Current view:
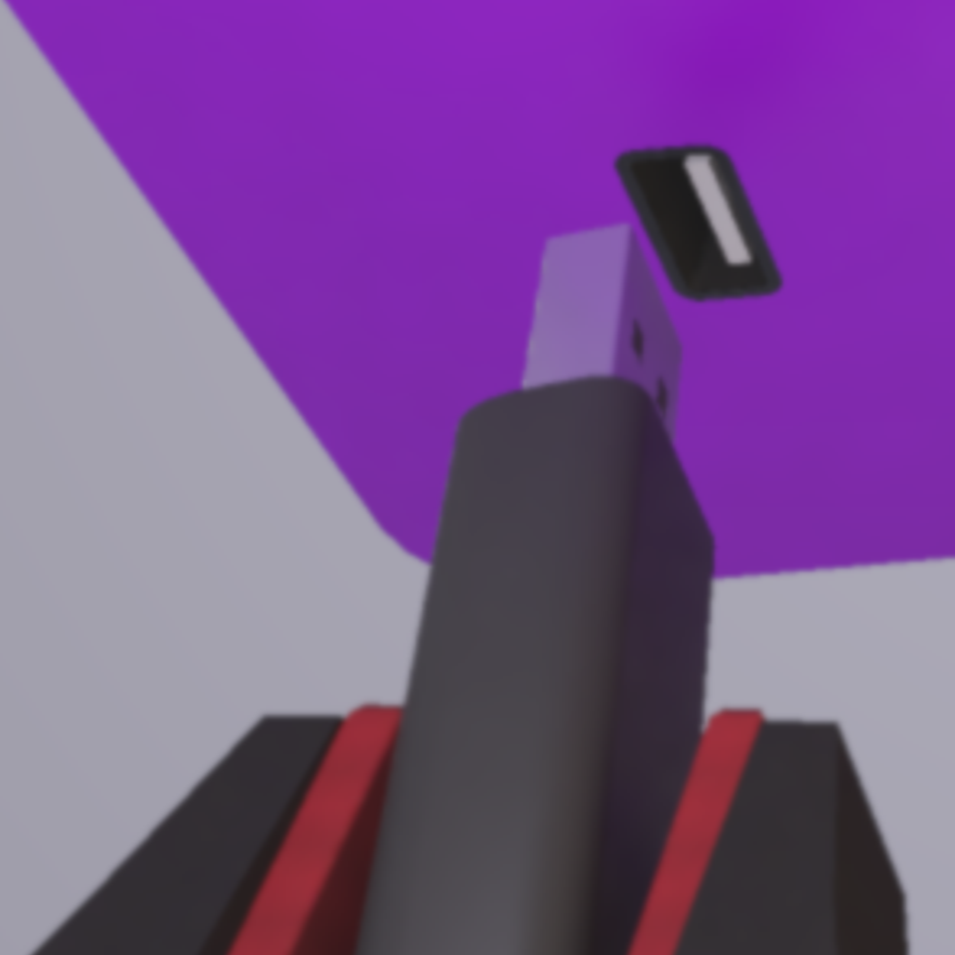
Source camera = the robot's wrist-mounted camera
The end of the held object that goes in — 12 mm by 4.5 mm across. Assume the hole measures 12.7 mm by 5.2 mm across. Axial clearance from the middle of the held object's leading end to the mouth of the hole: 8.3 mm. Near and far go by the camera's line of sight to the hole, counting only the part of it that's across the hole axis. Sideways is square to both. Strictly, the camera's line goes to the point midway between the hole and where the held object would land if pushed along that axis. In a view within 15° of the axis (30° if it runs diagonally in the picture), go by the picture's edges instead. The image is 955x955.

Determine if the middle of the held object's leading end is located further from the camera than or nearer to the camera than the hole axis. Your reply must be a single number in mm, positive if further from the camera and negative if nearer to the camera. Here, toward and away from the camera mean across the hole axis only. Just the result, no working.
-3
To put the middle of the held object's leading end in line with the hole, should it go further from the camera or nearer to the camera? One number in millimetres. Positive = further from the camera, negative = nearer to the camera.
3
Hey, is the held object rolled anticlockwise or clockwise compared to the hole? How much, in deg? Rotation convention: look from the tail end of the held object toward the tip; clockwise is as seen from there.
3° clockwise
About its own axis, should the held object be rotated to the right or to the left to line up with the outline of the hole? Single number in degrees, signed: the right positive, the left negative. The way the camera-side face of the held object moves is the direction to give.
-3
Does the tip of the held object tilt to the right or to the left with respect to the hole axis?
Left
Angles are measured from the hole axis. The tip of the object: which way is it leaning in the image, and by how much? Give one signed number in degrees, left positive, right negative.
11°
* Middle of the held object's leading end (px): (617,293)
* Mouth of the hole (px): (701,225)
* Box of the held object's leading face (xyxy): [545, 219, 684, 363]
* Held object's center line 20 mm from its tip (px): (576,627)
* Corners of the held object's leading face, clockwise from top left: (545,235), (631,219), (684,347), (604,363)
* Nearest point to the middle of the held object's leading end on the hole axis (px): (662,338)
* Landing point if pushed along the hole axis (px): (659,180)
